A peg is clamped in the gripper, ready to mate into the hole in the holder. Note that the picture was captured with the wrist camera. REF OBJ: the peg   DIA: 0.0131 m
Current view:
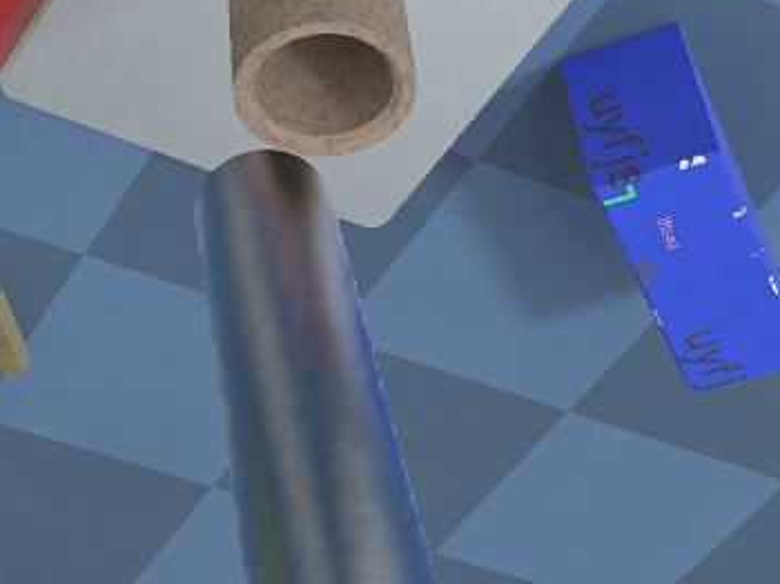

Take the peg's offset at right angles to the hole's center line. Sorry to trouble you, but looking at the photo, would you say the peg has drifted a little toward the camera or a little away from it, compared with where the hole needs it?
away
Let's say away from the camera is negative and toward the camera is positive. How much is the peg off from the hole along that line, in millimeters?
-6.7 mm
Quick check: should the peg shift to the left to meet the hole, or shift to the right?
It should shift to the right.
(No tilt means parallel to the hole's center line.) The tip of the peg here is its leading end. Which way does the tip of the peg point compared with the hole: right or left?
Left
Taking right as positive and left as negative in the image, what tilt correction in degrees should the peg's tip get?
4.7°
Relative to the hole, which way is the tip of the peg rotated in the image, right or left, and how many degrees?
Left, 4.7 degrees
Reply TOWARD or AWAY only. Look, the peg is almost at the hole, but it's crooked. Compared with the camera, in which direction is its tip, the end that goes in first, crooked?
AWAY
